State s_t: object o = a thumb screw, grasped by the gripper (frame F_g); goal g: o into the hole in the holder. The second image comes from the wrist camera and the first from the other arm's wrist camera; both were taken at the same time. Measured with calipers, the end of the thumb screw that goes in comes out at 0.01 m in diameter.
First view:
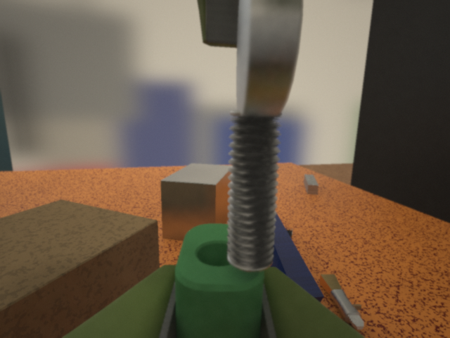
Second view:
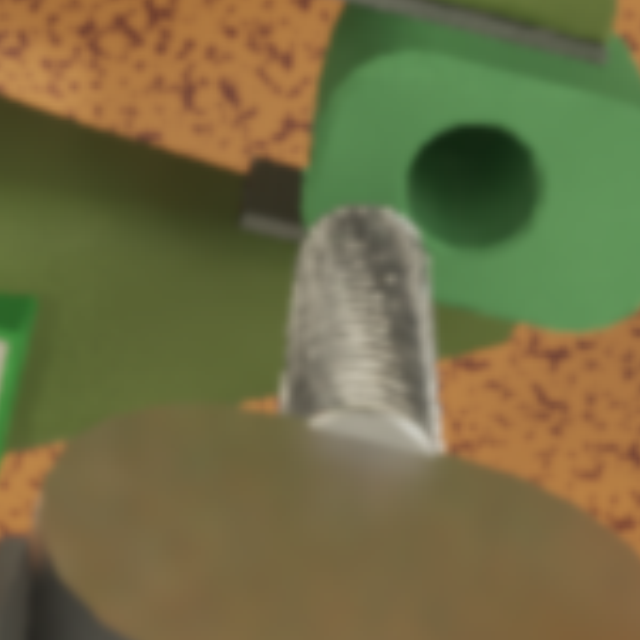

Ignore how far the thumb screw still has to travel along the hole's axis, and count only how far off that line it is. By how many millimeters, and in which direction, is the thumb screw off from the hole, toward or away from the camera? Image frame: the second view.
4 mm away from the camera

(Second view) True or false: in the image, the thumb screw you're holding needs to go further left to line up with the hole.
False

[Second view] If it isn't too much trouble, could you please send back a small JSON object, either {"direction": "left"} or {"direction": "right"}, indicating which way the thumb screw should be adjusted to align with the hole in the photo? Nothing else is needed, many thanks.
{"direction": "right"}
